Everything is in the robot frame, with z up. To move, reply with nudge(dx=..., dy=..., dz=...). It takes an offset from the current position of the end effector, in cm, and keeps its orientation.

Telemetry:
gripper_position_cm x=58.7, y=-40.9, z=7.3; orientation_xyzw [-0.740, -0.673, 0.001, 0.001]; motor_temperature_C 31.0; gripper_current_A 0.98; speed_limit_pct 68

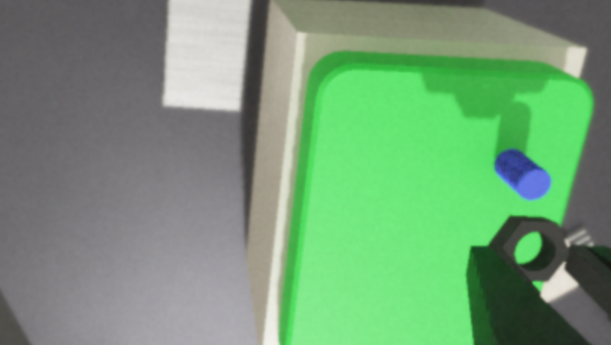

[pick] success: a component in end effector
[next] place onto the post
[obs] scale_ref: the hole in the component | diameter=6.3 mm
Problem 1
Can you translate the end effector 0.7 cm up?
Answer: nudge(dx=0.0, dy=0.0, dz=0.7)
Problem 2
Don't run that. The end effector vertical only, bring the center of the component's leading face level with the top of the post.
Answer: nudge(dx=0.0, dy=0.0, dz=-1.2)
